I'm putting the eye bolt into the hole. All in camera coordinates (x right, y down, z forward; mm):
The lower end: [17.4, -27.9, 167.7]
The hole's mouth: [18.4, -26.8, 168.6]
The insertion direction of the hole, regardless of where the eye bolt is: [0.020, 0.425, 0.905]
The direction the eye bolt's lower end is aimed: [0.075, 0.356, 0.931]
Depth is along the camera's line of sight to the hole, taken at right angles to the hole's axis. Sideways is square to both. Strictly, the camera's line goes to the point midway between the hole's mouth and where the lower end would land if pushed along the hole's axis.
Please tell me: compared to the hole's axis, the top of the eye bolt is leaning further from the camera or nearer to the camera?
nearer
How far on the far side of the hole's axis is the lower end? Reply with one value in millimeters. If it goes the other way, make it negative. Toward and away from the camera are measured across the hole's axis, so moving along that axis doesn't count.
0.5
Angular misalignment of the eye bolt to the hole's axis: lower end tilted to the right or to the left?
right
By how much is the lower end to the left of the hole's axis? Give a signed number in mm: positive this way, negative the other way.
1.1
